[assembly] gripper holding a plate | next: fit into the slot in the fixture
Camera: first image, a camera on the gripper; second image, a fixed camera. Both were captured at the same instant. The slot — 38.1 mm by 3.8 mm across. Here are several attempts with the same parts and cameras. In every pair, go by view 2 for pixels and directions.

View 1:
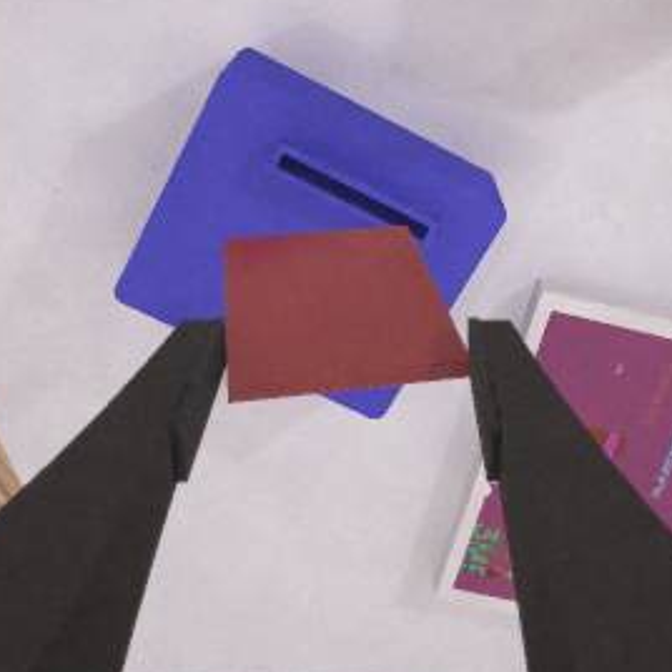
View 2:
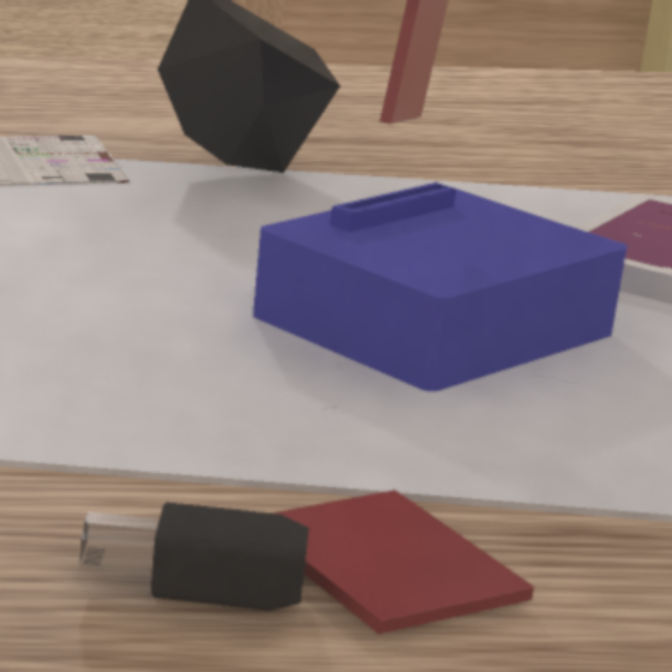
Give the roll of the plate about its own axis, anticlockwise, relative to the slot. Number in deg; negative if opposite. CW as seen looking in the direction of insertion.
28
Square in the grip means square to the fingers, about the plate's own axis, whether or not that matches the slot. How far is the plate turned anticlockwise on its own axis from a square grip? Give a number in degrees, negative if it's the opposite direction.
0
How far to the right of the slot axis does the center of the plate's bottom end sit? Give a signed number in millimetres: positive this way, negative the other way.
-1.0
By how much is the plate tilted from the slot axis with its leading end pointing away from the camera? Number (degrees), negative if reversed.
-9
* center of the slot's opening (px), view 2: (395, 196)
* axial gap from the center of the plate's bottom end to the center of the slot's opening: 23.1 mm

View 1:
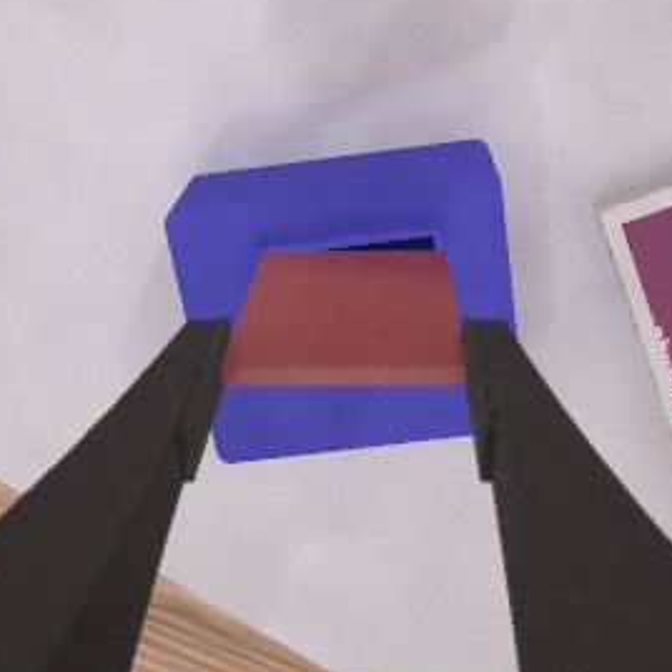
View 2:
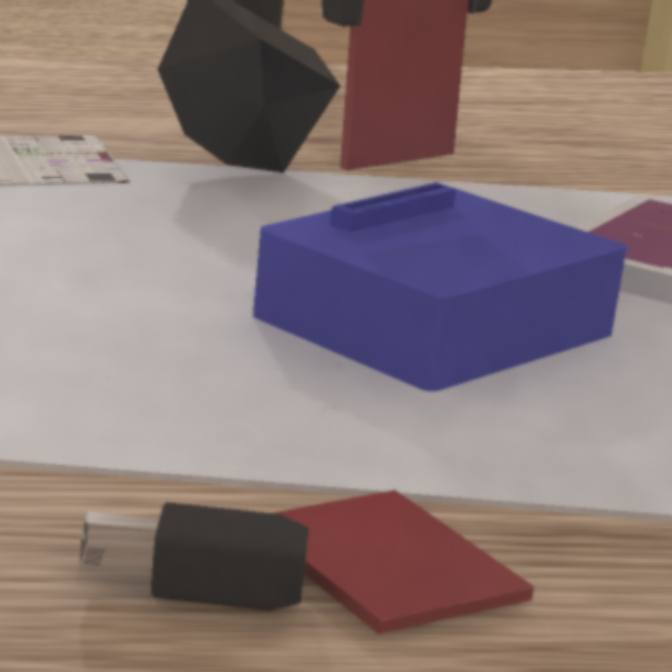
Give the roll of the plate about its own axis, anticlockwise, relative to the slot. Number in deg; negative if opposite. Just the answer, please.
-8
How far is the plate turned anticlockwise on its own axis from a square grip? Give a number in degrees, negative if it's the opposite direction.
0
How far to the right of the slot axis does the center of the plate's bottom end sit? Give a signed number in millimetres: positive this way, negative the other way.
-0.5
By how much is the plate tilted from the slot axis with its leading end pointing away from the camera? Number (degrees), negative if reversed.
-2
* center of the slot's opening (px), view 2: (395, 196)
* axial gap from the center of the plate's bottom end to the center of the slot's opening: 8.8 mm

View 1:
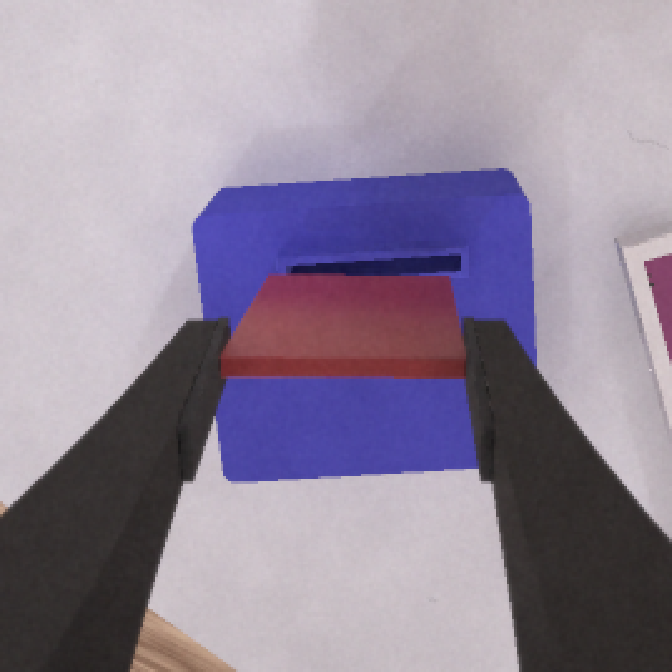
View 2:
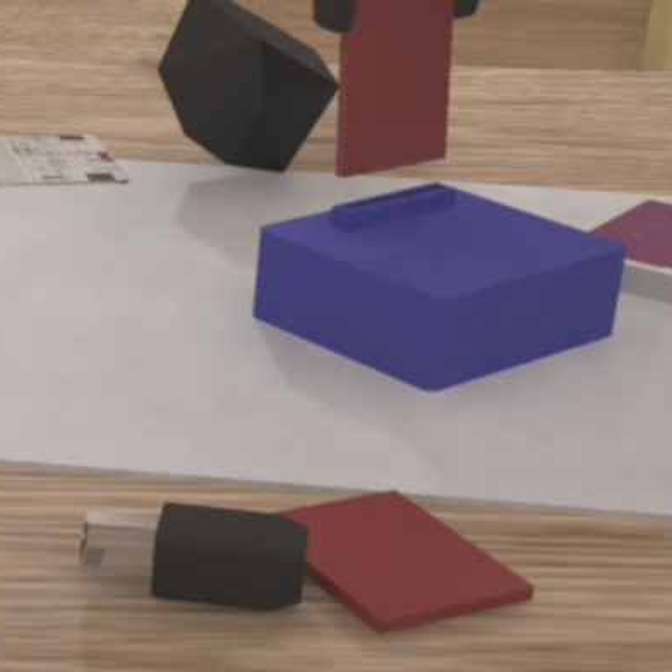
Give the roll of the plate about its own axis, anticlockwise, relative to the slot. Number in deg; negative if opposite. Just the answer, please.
-4
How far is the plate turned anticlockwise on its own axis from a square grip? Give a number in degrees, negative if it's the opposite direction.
0
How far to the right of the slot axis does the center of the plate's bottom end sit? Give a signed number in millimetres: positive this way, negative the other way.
-1.9
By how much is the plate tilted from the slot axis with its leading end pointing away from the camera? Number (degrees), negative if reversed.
-3
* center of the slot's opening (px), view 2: (395, 196)
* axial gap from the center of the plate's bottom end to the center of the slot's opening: 8.6 mm

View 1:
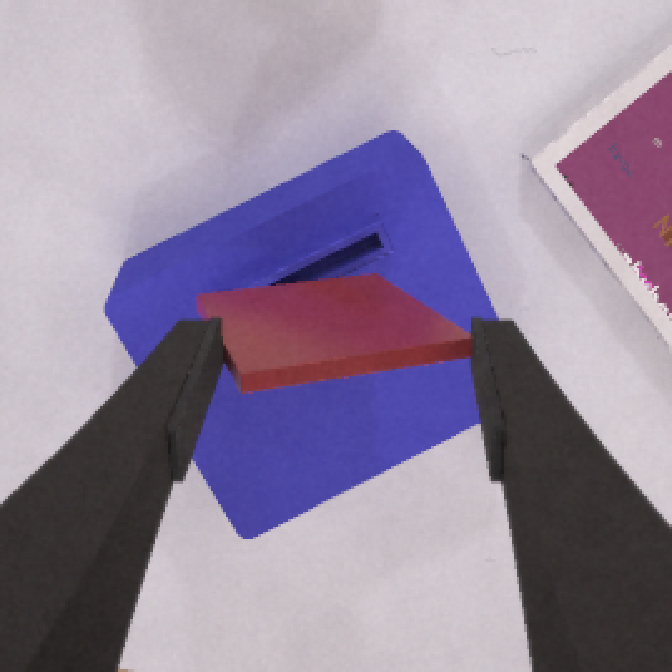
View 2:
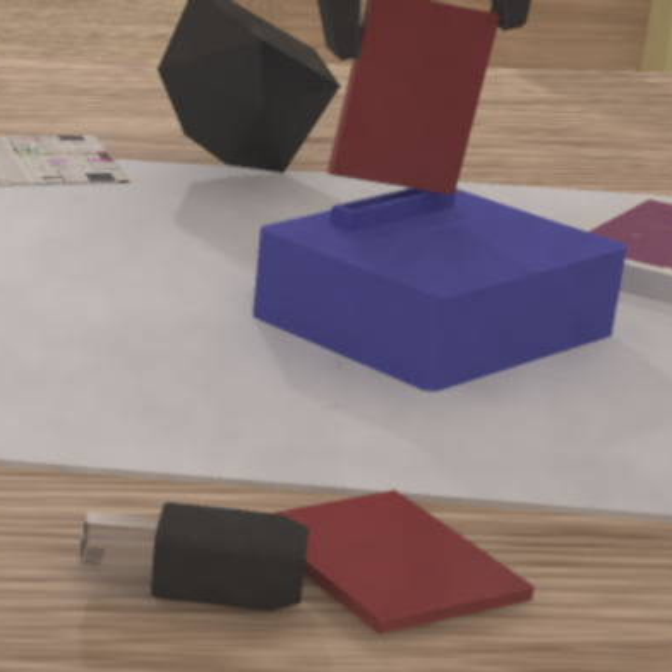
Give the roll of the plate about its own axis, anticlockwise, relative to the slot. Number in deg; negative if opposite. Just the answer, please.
-24
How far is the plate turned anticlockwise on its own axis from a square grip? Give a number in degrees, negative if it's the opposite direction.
2
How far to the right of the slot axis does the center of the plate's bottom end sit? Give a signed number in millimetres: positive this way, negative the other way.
-1.5
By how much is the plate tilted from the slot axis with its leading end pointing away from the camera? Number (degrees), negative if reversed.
-11
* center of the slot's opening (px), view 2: (395, 196)
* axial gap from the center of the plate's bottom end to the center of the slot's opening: 3.8 mm

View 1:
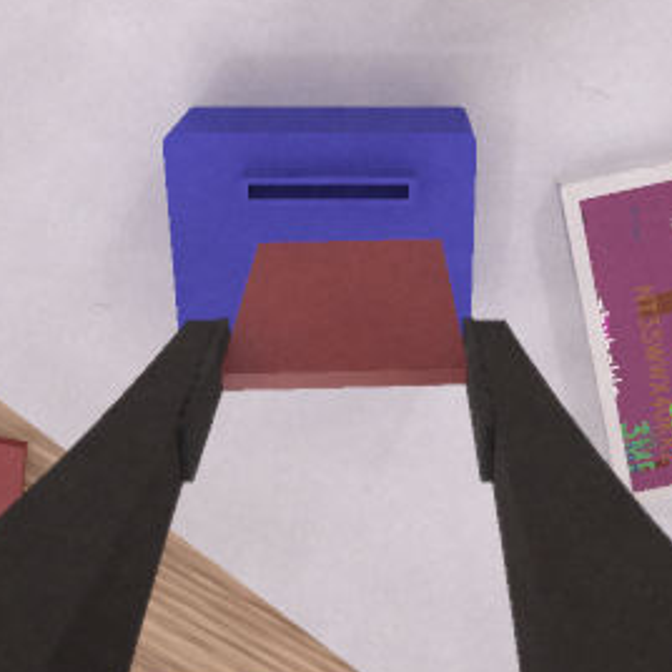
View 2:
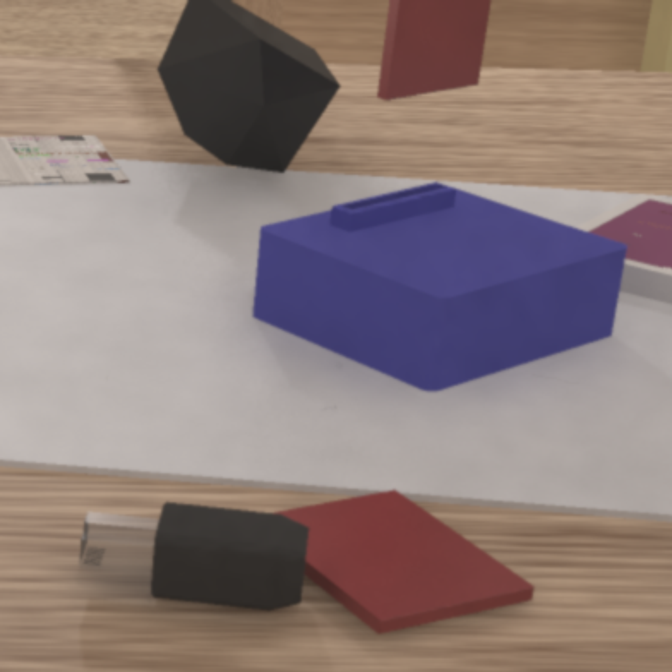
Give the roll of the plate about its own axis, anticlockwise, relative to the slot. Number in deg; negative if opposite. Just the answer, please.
1
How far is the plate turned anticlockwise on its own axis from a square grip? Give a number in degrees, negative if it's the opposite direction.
1
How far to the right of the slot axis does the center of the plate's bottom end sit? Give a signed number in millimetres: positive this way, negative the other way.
5.4
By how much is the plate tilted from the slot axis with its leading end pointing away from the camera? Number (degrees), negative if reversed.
-1
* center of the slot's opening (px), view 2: (395, 196)
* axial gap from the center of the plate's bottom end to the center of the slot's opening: 28.7 mm

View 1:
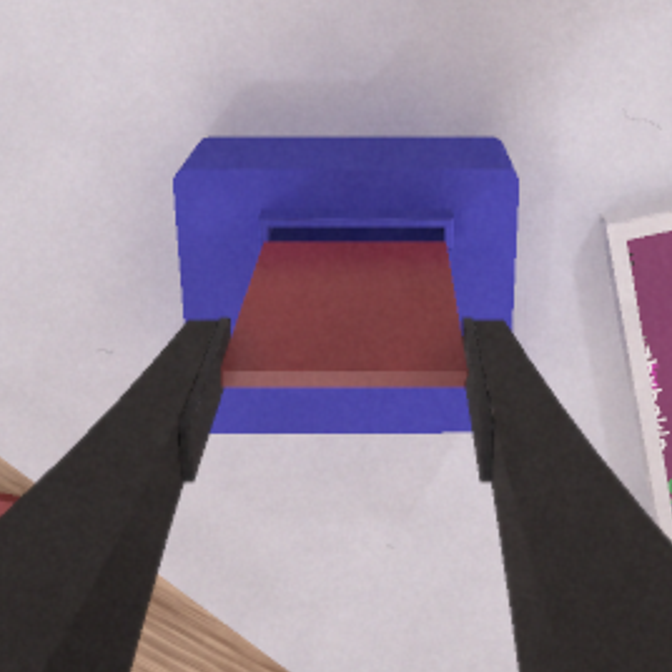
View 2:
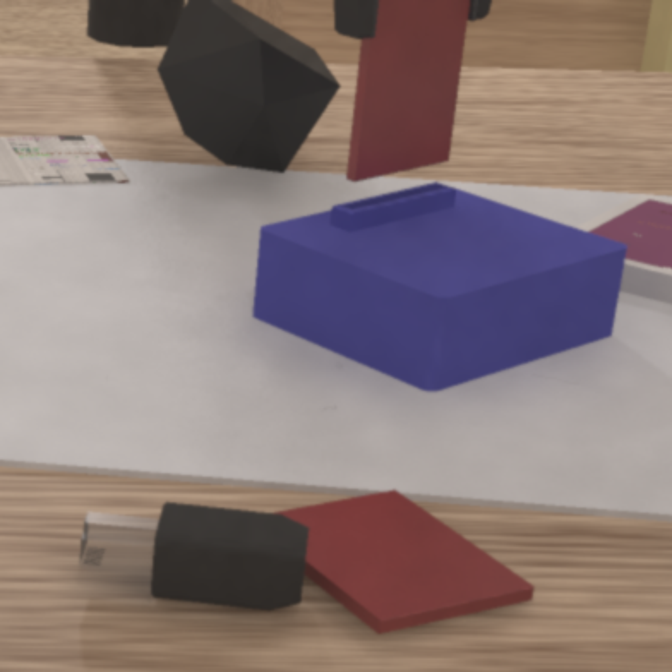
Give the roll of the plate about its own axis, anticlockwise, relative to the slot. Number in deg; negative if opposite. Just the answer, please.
0
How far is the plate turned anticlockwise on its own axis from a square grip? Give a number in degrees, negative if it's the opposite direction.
0
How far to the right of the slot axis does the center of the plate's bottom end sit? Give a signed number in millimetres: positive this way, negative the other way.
0.0
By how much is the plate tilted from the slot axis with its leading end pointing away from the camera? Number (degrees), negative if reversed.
0
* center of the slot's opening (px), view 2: (395, 196)
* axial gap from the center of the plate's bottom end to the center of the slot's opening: 7.3 mm
